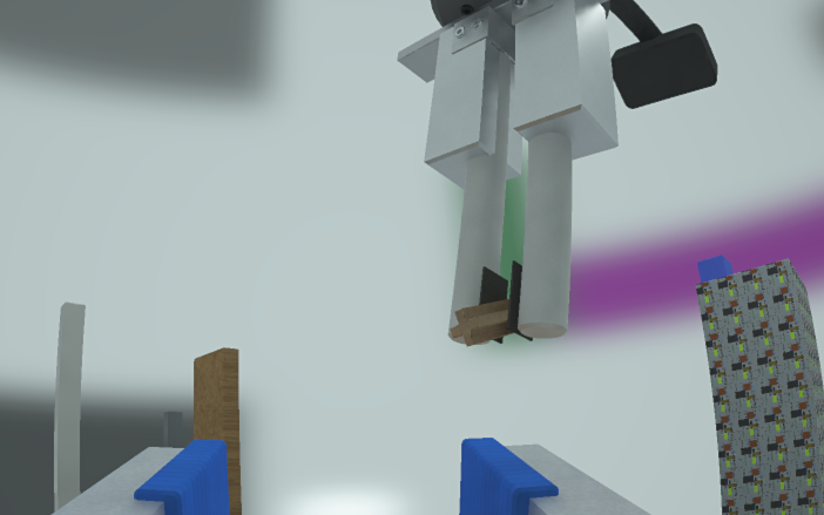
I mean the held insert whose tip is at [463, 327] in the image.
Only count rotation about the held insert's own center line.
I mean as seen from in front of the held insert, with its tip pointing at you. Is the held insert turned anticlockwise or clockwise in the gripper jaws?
Anticlockwise
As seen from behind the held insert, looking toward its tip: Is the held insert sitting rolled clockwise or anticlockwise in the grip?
Clockwise
